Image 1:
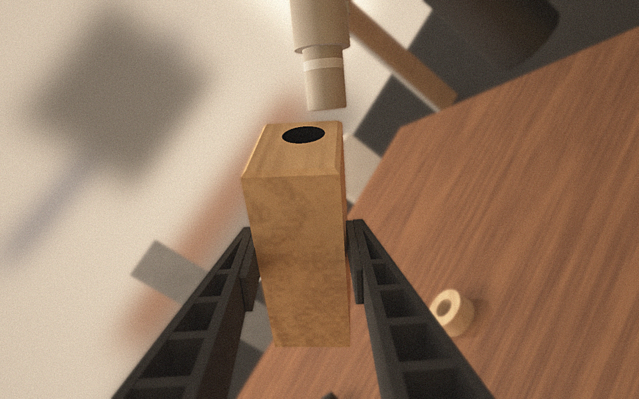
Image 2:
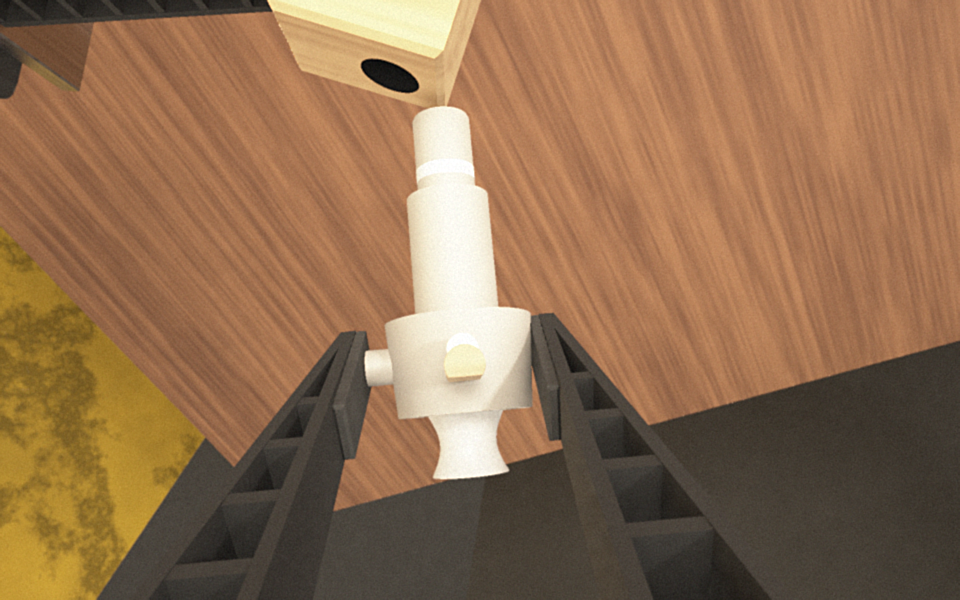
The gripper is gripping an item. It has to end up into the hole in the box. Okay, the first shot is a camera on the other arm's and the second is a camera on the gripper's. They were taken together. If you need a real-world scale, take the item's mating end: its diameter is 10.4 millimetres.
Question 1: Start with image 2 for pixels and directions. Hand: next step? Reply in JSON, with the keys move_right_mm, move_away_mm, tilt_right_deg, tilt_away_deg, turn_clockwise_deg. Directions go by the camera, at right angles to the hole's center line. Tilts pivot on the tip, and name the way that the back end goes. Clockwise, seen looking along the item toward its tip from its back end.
{"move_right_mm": -10.8, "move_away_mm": -3.6, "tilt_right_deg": -21, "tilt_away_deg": 7, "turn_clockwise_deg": 0}
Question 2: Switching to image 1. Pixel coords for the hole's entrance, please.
(303, 134)
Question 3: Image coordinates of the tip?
(327, 109)
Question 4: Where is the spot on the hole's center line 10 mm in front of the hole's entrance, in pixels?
(299, 94)
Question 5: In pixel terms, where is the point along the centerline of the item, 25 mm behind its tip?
(318, 8)
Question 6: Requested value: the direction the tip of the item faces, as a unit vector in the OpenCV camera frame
[0.09, 0.98, 0.19]
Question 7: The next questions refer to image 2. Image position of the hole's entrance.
(390, 76)
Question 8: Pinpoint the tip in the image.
(440, 119)
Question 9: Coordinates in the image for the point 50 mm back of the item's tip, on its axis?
(464, 392)
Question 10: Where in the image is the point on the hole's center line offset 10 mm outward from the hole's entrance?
(372, 128)
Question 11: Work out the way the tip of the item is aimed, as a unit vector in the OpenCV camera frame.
[-0.09, -0.98, 0.16]
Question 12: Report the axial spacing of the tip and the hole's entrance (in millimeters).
2.5 mm
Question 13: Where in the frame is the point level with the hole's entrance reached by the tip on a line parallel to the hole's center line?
(444, 107)
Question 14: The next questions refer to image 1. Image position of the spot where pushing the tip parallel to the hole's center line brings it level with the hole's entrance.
(328, 118)
